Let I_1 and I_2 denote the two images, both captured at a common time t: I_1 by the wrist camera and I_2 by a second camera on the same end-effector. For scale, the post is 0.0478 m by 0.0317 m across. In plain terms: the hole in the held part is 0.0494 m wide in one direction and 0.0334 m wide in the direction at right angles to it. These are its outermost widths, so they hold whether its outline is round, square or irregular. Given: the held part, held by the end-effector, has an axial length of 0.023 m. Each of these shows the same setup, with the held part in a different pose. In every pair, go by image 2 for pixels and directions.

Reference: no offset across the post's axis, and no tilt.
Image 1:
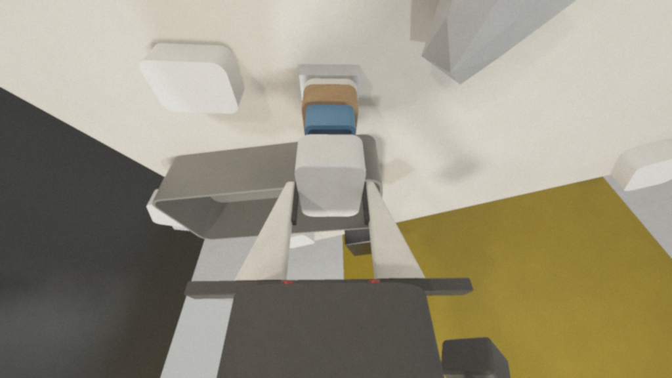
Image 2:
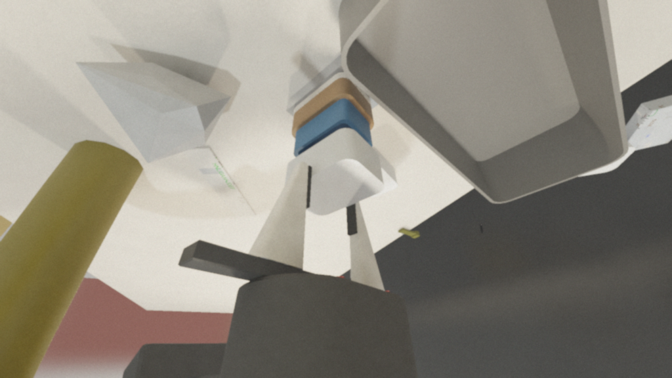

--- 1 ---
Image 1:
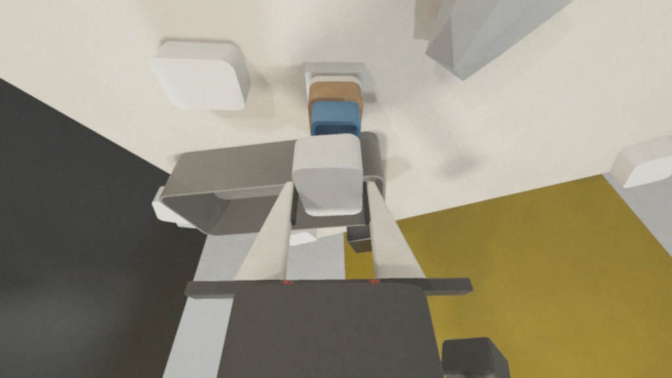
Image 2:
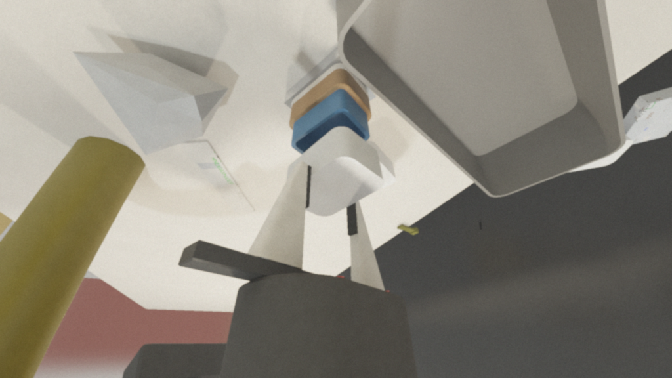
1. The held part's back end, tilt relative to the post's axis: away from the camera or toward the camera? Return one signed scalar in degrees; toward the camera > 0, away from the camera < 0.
1
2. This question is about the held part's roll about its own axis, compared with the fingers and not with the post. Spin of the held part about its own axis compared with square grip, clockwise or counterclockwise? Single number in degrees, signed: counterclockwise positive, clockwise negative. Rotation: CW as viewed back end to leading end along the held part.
6
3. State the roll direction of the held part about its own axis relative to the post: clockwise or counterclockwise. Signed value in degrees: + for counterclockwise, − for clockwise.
6
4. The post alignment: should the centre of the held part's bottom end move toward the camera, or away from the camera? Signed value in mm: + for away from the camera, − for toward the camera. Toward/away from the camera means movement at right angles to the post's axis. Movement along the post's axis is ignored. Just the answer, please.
-3.7
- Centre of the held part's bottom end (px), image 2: (331, 162)
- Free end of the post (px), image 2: (329, 141)
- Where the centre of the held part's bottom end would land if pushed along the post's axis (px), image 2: (331, 144)
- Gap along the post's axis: 16.1 mm

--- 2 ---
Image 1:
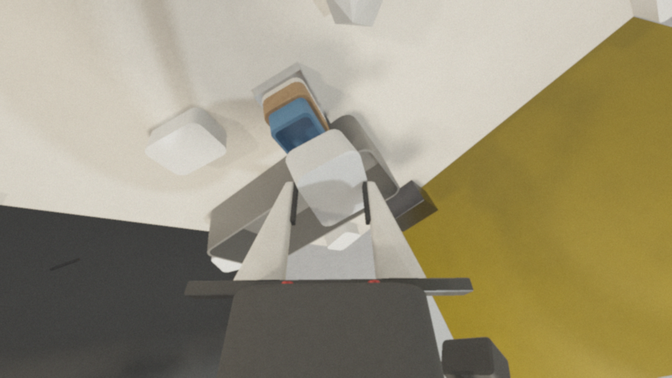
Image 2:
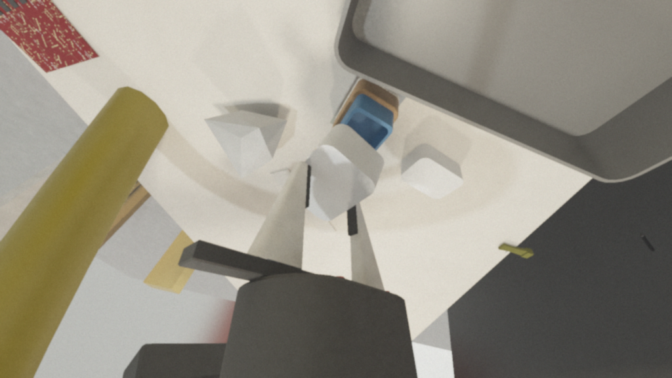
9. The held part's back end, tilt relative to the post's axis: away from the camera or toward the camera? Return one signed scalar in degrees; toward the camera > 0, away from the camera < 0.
3
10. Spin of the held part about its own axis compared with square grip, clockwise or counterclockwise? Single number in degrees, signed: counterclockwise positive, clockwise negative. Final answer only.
18
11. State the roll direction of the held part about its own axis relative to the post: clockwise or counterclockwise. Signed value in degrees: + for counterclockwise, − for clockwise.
-8
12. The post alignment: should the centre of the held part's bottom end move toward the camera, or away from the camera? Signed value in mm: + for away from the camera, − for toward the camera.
2.5
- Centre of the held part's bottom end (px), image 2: (339, 165)
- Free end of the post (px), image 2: (358, 141)
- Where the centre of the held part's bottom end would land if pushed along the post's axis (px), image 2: (348, 135)
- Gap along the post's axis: 33.3 mm

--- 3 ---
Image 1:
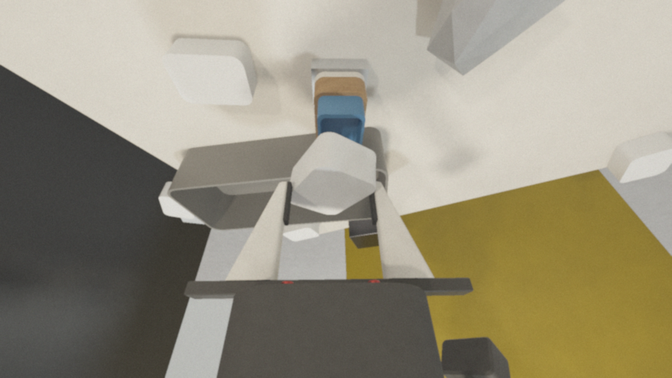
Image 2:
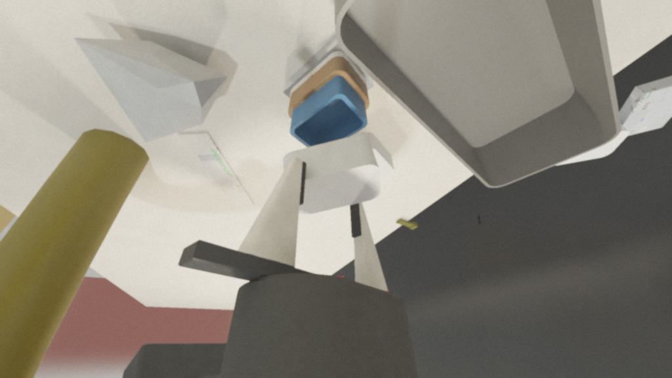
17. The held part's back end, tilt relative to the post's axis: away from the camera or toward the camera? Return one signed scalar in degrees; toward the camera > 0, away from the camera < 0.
-1
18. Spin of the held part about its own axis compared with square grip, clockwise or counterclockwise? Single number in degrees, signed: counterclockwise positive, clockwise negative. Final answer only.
-29
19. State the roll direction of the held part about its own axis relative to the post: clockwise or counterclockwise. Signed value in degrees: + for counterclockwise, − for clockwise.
-29
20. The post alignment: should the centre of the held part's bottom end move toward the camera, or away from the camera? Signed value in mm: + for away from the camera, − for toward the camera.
-7.8
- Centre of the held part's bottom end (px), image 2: (329, 163)
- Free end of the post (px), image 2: (328, 128)
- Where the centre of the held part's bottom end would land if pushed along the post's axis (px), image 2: (329, 136)
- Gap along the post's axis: 24.7 mm

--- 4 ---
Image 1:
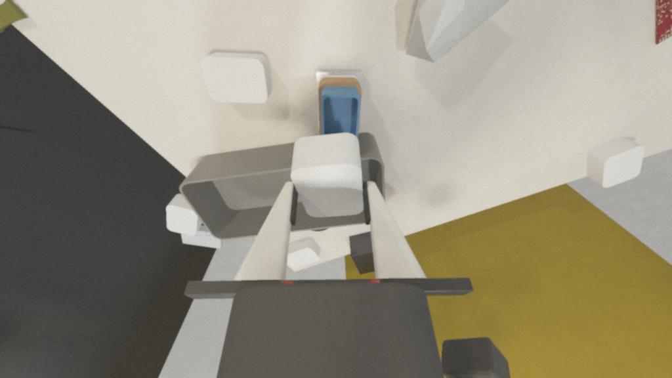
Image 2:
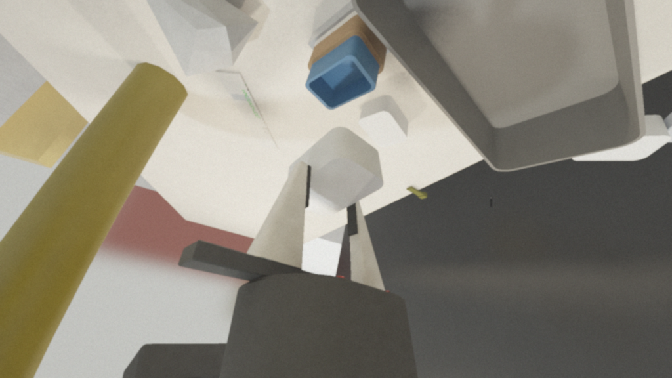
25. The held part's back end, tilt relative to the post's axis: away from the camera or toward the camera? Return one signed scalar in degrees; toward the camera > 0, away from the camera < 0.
13
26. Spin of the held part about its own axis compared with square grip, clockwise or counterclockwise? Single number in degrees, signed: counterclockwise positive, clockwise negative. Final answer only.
8
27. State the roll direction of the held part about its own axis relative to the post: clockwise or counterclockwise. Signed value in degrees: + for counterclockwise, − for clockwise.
8
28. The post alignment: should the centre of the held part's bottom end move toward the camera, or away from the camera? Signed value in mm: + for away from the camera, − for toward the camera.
-3.0
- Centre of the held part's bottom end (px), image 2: (332, 162)
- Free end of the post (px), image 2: (339, 86)
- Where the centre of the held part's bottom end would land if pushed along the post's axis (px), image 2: (349, 92)
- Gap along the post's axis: 61.7 mm
